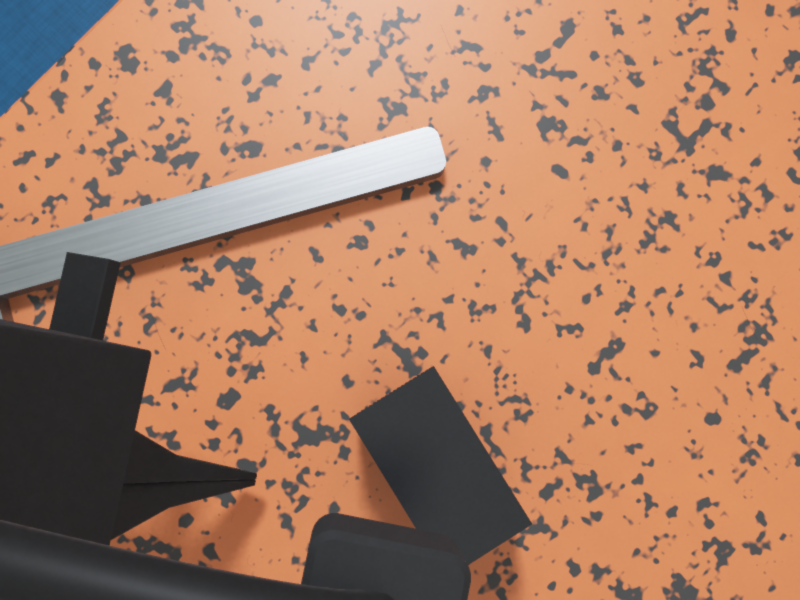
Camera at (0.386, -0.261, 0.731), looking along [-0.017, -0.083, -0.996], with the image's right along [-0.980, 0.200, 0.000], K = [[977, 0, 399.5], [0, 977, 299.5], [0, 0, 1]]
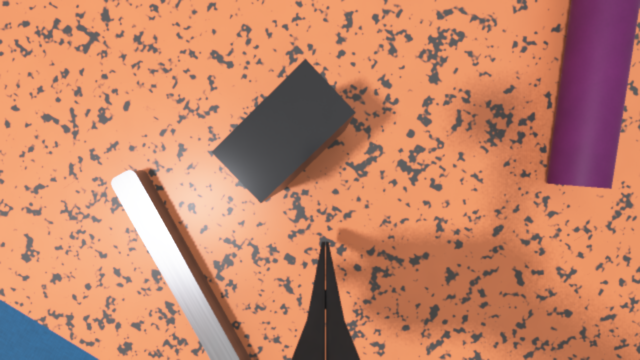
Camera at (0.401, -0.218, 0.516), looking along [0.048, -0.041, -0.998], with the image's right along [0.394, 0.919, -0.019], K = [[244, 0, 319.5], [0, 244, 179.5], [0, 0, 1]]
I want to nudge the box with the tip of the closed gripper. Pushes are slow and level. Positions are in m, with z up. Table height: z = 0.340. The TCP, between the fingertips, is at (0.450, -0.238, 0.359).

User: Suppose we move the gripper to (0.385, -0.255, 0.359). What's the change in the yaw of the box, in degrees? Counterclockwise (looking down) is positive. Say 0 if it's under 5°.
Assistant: -30

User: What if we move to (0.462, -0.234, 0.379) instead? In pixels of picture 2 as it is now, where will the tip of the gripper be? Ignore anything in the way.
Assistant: (340, 273)

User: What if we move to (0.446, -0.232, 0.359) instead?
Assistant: (332, 237)

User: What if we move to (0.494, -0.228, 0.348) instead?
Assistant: (363, 291)

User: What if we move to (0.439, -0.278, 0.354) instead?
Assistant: (265, 252)
